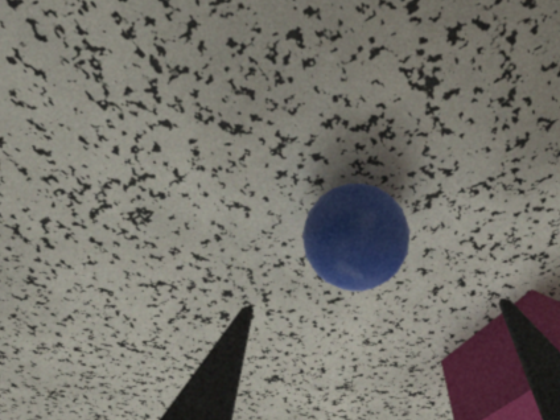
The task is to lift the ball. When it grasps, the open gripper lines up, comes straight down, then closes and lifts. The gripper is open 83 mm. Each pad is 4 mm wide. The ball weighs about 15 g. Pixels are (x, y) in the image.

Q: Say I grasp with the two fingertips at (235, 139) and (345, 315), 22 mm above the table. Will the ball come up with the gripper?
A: No.
